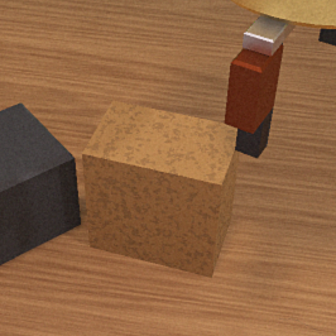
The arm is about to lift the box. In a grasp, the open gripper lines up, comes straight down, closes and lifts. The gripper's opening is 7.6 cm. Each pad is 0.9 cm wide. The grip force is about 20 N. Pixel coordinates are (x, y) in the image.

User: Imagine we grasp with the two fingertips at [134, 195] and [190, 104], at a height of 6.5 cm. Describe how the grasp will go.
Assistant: It's held firmly, and lifts cleanly.
